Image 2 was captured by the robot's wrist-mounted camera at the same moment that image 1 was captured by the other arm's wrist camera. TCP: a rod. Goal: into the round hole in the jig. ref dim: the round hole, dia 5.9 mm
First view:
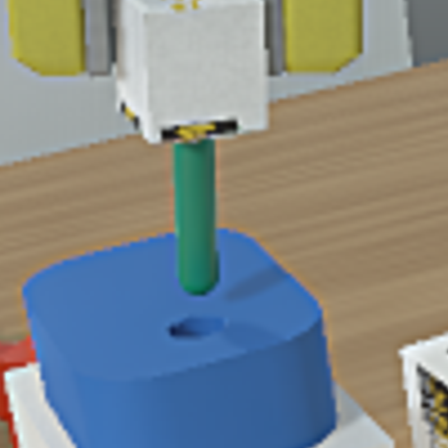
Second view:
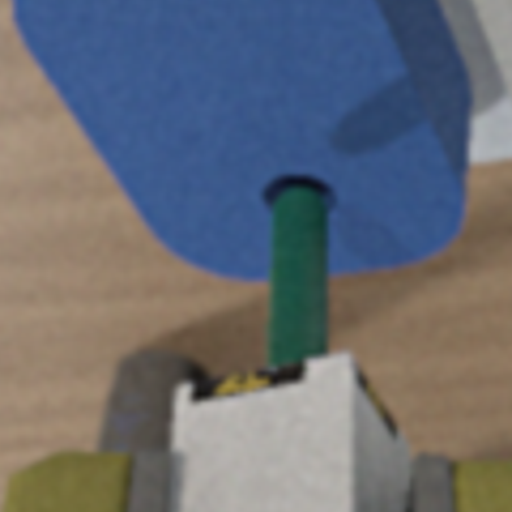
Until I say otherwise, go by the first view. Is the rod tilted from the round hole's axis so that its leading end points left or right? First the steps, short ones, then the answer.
Leading end at [199, 294]
30 mm back along its center line: [187, 16]
If it were straight, that would be at [151, 18]
The difference has a component of 36.3 px right
At about 10.02 px/mm, that's 36.3 / 10.02 = 3.6 mm
Its back end leans asin(3.6 / 30) = 7° that way, so its leading end points left
So: left

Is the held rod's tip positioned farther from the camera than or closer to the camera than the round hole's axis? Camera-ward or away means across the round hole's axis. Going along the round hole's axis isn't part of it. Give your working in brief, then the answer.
The first view: leading end at [199, 294], round hole at [197, 326]
The second view: leading end at [300, 194], round hole at [300, 199]
Let g be the gap along the axis, d the offset away from the first view's camera, and s the offset to the right in the first view
s ≈ 0.8 mm
In the first view it looks 3.3 mm out along the axis: 0.92 g + 0.38 d = 3.3
In the second view it looks -0.4 mm out along the axis: 0.78 g - 0.61 d - 0.16 s = -0.4
Solving: g = 2.2 mm, d = 3.3 mm
So: farther
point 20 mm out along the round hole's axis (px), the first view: [165, 145]
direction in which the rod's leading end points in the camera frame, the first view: [0.02, 0.89, 0.45]
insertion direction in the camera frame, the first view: [0.15, 0.89, 0.44]
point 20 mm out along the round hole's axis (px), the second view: [261, 419]
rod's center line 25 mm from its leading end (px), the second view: [294, 495]
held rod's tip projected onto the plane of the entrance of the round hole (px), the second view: [304, 172]
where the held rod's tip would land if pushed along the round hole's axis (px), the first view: [202, 313]
